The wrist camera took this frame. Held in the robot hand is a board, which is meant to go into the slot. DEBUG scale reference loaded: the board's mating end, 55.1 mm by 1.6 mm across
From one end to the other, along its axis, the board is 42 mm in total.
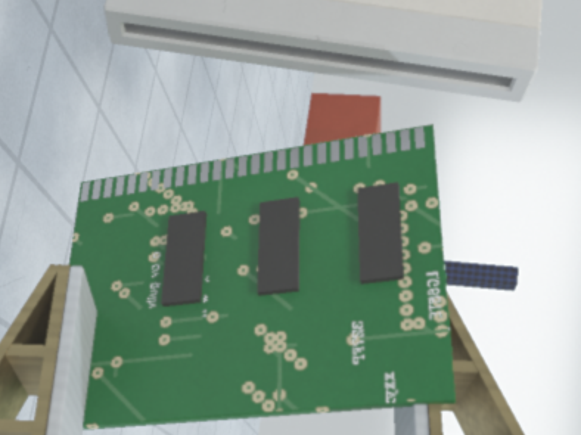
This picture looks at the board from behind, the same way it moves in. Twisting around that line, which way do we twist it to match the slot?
Clockwise.
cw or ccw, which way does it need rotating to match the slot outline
cw
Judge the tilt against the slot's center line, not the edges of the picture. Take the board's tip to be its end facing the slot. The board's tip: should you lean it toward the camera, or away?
toward
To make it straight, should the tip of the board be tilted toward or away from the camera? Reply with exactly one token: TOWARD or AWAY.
TOWARD
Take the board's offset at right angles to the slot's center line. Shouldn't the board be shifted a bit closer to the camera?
Yes
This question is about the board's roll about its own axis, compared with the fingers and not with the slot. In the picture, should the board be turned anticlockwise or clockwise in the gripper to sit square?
clockwise
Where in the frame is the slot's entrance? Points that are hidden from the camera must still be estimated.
(313, 56)
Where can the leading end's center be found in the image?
(247, 157)
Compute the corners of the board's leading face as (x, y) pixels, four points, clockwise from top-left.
(85, 180), (427, 123), (428, 131), (89, 186)
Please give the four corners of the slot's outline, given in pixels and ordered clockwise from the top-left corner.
(125, 24), (509, 79), (505, 89), (127, 34)
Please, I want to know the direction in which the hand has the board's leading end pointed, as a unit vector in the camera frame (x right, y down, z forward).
[0.04, -0.90, 0.43]
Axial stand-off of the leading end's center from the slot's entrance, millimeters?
9.9 mm
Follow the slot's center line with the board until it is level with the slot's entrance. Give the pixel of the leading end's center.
(258, 105)
